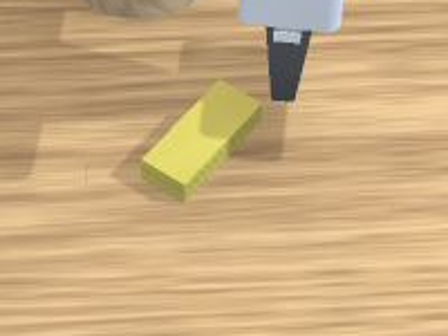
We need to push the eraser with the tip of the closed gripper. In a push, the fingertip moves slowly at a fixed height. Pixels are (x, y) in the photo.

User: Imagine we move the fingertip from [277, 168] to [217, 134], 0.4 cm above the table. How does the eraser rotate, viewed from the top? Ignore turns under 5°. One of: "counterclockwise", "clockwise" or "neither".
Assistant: counterclockwise
